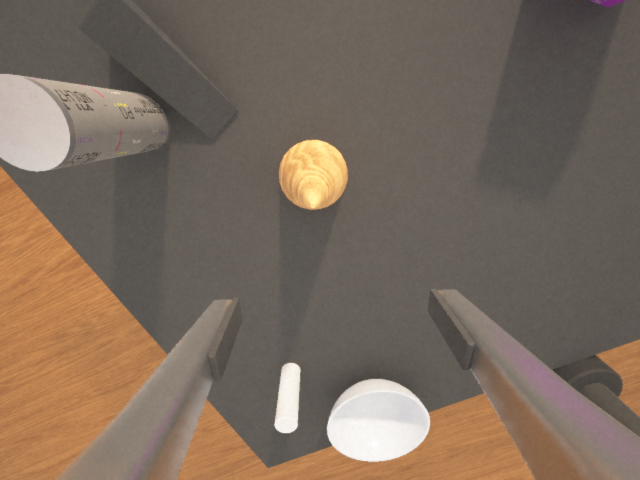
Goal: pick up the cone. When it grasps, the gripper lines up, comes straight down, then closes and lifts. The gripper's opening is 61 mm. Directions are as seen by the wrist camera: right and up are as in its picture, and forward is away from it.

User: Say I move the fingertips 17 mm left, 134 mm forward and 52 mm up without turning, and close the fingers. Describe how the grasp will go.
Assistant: It's held firmly, and lifts cleanly.

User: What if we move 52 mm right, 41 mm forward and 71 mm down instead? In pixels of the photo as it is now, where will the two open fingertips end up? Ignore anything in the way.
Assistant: (377, 442) and (508, 435)

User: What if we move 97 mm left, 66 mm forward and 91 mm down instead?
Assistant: (95, 446) and (206, 441)

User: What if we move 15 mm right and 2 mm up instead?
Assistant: (287, 301) and (474, 292)

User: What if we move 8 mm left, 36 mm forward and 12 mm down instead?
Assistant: (243, 317) and (381, 311)
